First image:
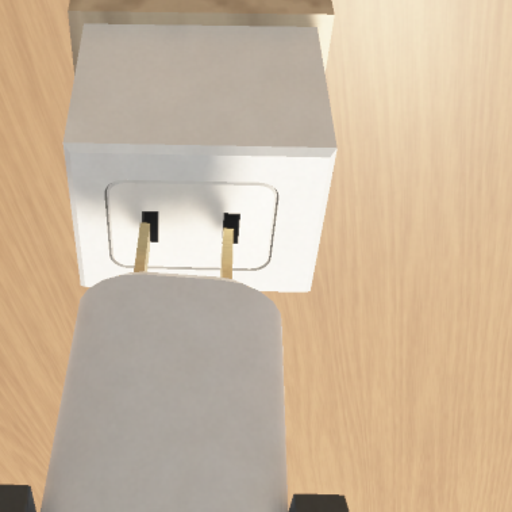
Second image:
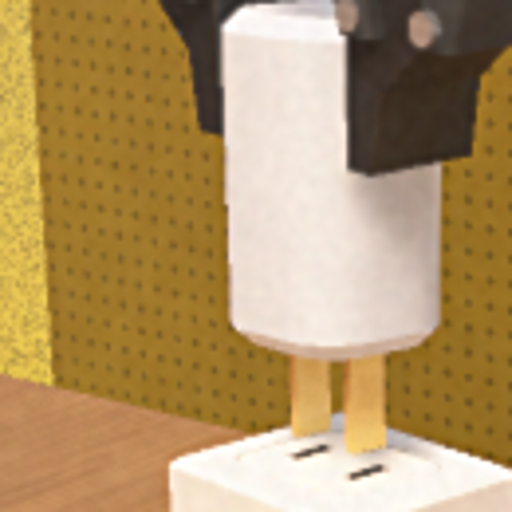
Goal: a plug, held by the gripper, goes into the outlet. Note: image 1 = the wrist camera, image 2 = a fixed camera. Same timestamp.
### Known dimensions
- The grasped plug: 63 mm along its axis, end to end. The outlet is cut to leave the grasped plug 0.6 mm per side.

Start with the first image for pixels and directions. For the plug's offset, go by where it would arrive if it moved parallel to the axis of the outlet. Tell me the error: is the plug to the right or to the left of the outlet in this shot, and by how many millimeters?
To the left, 0.7 millimeters
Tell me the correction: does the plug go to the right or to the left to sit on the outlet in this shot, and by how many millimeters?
To the right, 0.7 millimeters
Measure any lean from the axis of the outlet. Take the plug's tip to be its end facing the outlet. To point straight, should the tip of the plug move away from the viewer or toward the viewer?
toward
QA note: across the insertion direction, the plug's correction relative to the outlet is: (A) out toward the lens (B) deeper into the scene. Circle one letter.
B
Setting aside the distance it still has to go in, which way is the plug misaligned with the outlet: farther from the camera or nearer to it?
Nearer
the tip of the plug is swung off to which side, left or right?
right
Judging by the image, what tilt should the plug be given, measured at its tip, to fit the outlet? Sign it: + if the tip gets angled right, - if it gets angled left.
-2°
